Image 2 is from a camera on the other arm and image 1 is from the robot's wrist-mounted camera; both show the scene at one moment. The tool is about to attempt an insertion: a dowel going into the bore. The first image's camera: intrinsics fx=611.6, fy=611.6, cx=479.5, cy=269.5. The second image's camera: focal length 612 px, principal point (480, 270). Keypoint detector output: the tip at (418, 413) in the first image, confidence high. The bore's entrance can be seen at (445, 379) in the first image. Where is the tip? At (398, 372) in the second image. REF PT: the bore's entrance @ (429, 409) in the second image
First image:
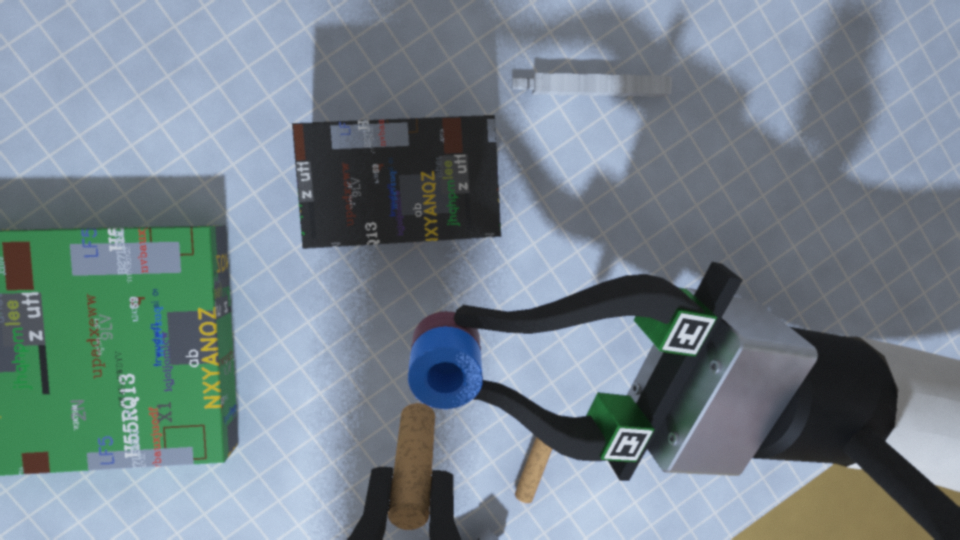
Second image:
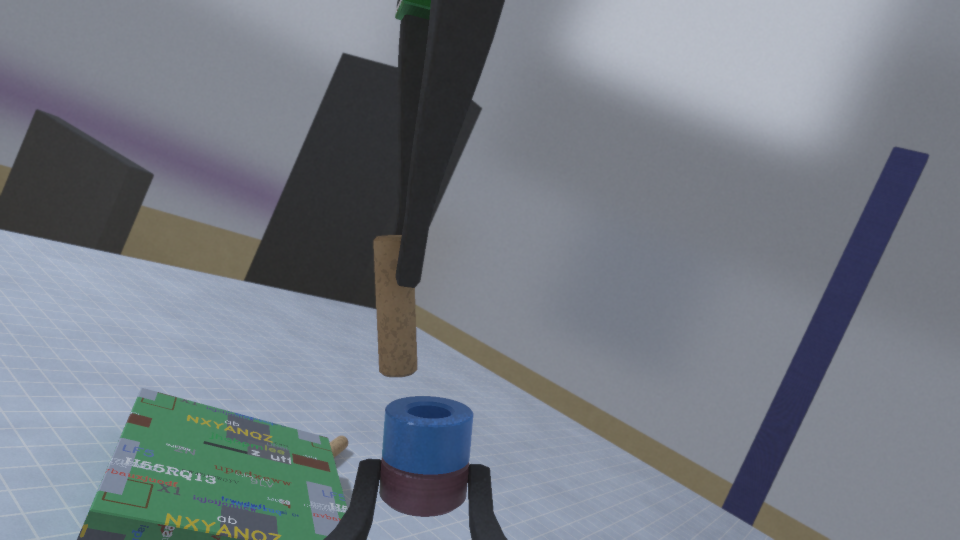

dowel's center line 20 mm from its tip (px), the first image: (413, 466)
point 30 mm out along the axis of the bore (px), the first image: (443, 445)
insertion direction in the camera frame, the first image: [-0.03, -0.42, 0.91]
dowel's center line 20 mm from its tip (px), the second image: (395, 299)
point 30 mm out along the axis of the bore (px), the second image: (438, 295)
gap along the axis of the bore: 7.6 mm
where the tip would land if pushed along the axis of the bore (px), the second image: (396, 400)
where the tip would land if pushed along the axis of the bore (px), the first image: (419, 398)
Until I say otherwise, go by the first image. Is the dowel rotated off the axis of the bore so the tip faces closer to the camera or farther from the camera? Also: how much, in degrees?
6° closer
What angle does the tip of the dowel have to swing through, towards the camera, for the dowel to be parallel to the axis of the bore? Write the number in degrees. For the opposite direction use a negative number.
-6
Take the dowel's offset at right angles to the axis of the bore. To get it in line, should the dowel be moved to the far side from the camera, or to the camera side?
To the camera side, 7.5 mm.
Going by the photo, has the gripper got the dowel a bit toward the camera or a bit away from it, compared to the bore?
A bit away from the camera, 7.5 mm.
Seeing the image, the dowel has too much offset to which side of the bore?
The left
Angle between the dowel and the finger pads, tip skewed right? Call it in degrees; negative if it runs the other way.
0
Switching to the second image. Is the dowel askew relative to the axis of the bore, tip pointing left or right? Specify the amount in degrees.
6° right
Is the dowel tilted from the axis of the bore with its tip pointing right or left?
right
